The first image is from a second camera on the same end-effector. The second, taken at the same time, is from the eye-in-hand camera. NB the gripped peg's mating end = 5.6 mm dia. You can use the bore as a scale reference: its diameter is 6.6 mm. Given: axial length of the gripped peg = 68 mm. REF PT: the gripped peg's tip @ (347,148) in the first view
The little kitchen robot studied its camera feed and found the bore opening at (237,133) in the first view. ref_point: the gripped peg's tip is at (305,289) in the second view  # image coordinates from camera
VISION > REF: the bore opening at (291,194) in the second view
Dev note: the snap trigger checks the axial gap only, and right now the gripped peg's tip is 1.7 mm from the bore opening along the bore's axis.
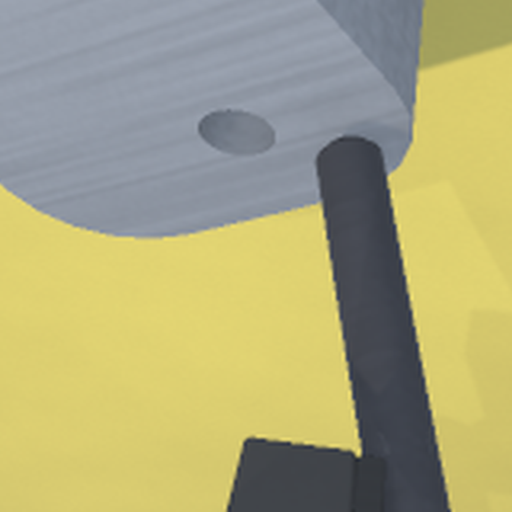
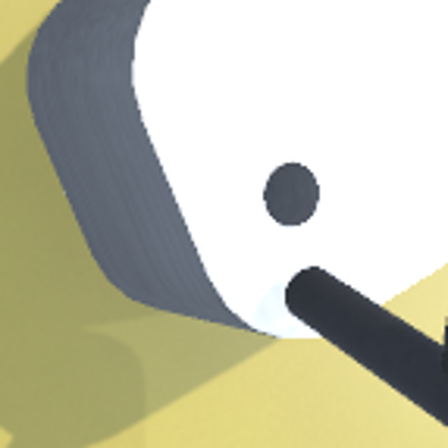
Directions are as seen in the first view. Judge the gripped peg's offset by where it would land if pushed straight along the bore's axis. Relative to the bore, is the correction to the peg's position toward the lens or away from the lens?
Away from the lens
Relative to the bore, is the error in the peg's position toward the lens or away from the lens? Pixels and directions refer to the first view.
Toward the lens
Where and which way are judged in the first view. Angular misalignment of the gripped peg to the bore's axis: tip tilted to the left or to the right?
Left
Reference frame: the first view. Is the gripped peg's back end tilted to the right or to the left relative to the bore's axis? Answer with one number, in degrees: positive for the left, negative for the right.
-13
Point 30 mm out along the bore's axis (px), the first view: (184,457)
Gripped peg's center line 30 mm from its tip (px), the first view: (406,484)
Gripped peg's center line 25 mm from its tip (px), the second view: (432,377)
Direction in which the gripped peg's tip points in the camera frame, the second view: [-0.33, -0.16, 0.93]
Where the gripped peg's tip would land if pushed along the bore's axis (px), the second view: (296,288)
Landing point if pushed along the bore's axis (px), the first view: (349,131)
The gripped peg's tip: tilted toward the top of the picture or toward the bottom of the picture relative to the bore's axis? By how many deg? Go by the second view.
Up, 13°
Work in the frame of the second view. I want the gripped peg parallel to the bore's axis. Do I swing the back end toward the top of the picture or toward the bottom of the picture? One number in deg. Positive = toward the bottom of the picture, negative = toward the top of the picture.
-13
